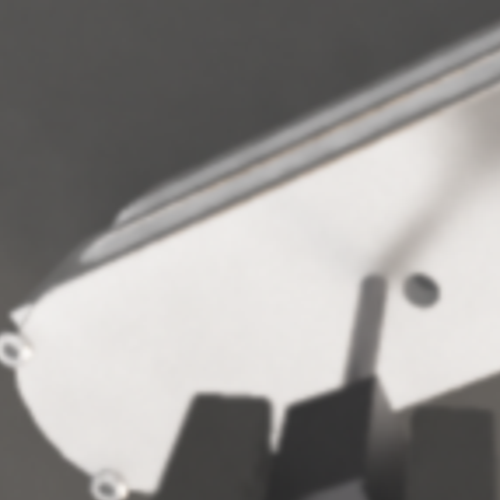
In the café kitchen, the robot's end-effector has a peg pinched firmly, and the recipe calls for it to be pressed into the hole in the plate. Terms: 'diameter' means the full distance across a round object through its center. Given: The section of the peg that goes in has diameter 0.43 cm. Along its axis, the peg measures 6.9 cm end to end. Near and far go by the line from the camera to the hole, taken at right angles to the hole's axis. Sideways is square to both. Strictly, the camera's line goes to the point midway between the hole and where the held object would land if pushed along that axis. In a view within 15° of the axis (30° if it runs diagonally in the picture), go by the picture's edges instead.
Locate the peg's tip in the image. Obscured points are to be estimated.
(374, 287)
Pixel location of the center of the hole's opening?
(421, 291)
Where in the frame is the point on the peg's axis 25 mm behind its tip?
(361, 361)
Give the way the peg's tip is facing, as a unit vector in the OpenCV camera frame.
[0.03, -0.36, 0.93]
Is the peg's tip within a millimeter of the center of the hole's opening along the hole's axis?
yes
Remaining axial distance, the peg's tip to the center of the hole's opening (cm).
0.05 cm
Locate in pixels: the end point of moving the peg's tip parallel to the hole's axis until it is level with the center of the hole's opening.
(374, 285)
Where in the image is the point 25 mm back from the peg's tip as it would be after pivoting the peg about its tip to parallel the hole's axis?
(323, 376)
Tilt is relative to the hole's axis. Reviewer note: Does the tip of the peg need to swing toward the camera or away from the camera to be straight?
The tip needs to swing 10° toward the camera.
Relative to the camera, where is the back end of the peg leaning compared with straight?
Toward the camera
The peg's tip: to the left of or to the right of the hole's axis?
left
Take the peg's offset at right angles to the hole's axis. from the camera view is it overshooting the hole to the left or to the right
to the left
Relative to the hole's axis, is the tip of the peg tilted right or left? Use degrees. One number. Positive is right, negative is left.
-8
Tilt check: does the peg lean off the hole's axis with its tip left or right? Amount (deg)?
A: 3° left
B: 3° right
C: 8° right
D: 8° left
D
